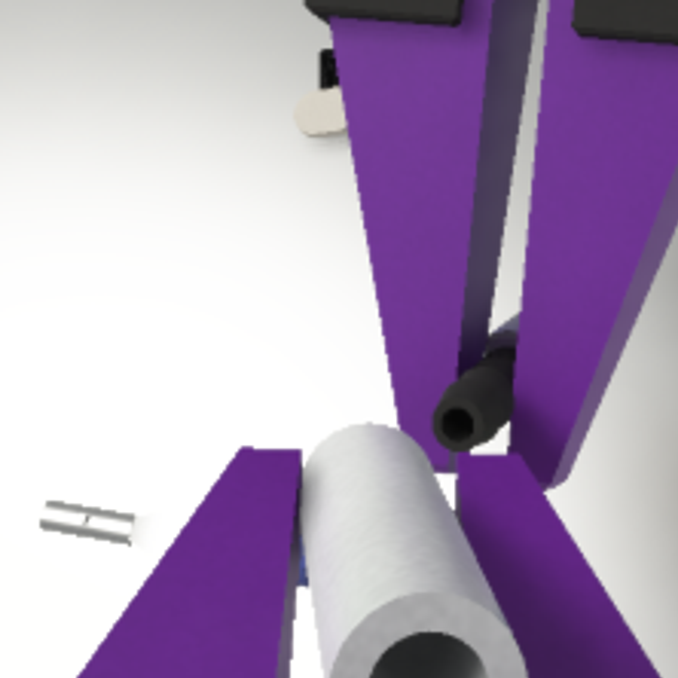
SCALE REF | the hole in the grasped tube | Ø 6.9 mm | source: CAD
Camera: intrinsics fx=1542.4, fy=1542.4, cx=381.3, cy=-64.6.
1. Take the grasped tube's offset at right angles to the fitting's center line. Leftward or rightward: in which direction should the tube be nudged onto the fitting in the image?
Rightward
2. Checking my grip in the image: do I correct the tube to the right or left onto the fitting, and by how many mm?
Right, 1.5 mm
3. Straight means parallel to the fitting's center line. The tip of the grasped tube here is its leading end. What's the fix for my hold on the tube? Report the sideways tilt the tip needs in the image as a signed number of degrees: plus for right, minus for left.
22.5°
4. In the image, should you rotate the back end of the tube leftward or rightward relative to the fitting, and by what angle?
Leftward, 22.5°
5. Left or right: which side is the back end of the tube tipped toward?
Right
